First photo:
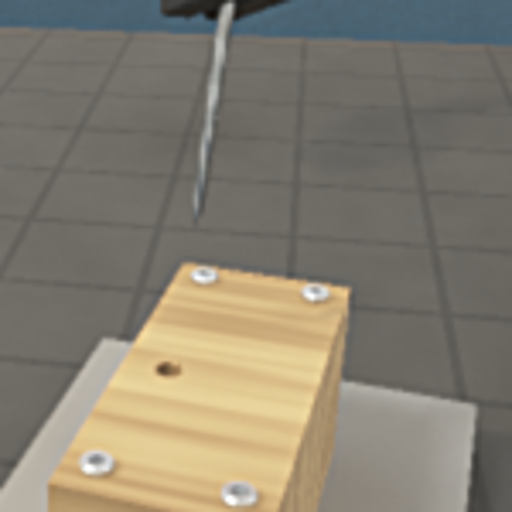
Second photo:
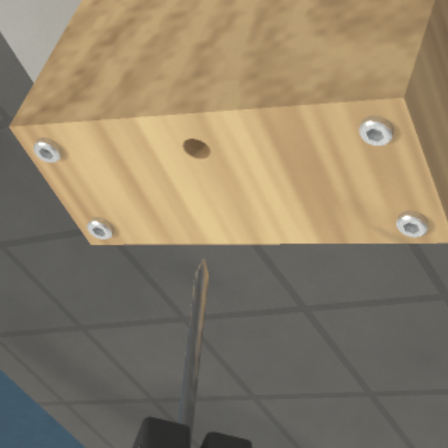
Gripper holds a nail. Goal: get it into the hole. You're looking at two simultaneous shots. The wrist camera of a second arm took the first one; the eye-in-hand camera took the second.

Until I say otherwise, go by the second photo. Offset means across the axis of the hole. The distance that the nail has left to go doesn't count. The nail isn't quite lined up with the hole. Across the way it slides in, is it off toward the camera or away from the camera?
toward
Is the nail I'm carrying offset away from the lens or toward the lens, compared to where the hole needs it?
It's offset toward the lens.
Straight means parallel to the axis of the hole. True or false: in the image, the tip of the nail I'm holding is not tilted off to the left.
False
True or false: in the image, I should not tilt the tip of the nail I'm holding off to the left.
True
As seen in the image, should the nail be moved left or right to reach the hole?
Left
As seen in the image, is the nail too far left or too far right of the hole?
Too far right
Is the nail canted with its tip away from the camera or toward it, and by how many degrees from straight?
Tip away from the camera, 6°
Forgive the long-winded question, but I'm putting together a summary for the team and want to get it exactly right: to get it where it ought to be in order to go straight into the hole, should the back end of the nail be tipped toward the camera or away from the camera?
Away
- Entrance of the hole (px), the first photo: (169, 369)
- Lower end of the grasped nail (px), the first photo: (194, 227)
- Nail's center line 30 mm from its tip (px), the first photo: (222, 40)
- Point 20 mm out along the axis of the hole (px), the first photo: (171, 260)
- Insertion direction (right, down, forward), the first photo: [0.02, 0.90, 0.44]
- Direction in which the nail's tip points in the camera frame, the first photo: [-0.12, 0.96, 0.26]
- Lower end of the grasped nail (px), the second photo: (203, 258)
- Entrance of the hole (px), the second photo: (196, 149)
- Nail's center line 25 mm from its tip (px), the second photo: (187, 403)
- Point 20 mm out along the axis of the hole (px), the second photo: (154, 243)
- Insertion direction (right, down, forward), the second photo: [0.33, -0.78, 0.53]
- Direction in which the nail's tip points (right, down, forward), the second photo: [0.10, -0.80, 0.59]
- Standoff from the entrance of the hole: 22.0 mm
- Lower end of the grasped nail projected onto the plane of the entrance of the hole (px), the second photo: (247, 152)
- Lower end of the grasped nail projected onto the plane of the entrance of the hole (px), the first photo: (190, 343)
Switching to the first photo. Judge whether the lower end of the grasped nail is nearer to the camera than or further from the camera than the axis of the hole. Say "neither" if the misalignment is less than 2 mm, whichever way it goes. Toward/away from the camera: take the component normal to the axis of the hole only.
Further
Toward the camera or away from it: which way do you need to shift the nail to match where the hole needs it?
Toward
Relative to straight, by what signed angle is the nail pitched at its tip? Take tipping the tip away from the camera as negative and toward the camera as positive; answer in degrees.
+12°
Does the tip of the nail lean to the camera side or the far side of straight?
It leans to the camera side, by 12°.
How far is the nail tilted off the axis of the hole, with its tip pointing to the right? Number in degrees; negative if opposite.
-7
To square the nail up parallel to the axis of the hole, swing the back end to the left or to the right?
Left
